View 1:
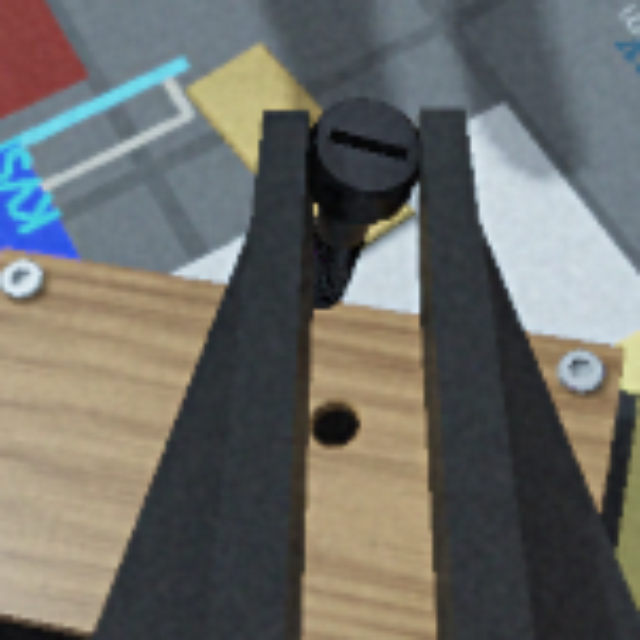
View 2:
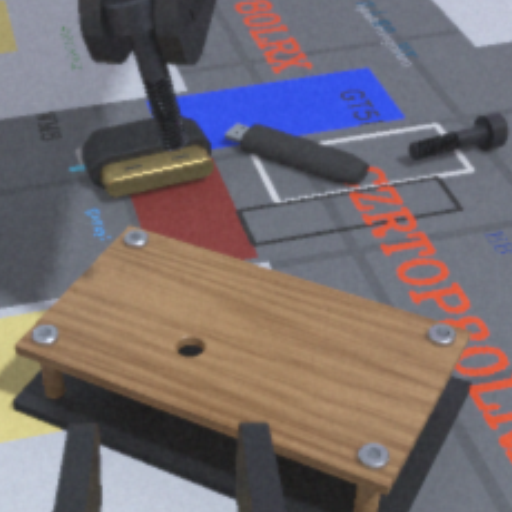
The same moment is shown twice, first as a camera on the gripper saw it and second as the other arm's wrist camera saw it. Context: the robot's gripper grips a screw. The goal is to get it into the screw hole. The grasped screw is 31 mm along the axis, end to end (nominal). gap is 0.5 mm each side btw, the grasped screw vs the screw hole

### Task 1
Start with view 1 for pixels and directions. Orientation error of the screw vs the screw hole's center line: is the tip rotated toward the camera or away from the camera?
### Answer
Away
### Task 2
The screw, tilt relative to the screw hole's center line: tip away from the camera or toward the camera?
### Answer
Away
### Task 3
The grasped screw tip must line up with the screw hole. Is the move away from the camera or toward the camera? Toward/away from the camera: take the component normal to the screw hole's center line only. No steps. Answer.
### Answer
Away
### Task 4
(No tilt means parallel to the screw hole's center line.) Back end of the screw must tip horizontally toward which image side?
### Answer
Left
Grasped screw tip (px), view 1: (320, 286)
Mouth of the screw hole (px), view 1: (334, 423)
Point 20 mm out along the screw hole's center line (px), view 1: (318, 354)
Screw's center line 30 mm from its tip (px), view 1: (366, 152)
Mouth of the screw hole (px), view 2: (190, 345)
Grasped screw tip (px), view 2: (175, 145)
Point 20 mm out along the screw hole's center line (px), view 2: (187, 279)
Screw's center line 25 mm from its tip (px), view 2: (141, 26)
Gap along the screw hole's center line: 49 mm
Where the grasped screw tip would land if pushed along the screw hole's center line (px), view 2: (183, 324)
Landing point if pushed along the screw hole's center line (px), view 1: (360, 469)
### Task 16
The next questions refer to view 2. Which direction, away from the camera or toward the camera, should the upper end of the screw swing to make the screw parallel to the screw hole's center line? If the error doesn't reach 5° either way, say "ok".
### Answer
Toward
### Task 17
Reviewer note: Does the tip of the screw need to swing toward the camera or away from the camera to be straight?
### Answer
The tip needs to swing 8.5° away from the camera.
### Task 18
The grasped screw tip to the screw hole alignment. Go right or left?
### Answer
Right
